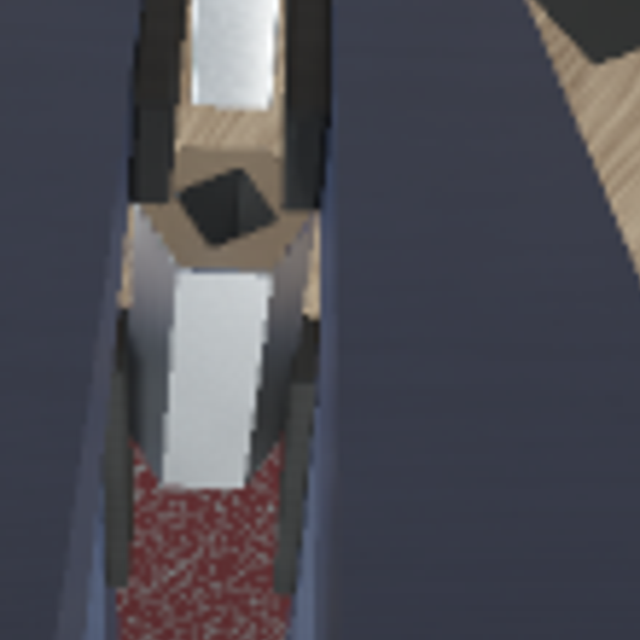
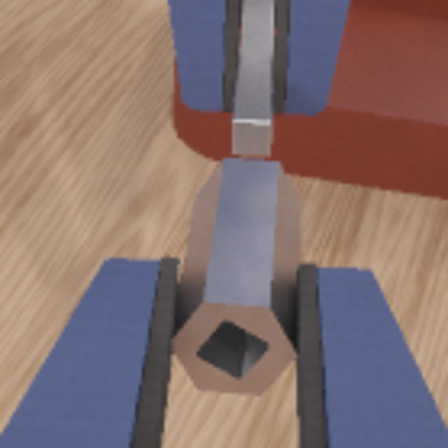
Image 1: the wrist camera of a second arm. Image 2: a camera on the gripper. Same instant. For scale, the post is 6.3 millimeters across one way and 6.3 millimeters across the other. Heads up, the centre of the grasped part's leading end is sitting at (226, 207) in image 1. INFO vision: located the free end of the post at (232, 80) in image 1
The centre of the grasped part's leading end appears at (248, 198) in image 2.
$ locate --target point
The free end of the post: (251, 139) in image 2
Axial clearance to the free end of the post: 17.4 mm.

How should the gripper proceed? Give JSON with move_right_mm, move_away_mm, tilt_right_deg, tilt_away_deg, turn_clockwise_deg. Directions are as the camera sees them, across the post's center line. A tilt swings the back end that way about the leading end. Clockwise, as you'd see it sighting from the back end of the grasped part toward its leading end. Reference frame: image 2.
{"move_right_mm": -0.1, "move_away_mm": -1.3, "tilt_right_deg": 1, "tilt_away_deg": -2, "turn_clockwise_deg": -32}
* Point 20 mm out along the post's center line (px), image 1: (223, 238)
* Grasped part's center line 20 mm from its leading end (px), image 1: (213, 338)
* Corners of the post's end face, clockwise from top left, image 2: (232, 120), (272, 121), (270, 158), (231, 156)
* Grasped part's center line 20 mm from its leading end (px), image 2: (240, 275)
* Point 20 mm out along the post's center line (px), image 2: (248, 199)
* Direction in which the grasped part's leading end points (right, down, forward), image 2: [0.10, -0.47, 0.88]
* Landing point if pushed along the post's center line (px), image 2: (251, 146)
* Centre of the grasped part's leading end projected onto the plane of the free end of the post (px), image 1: (234, 67)

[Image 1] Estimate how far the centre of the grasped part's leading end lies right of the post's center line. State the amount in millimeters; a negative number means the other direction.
0.1
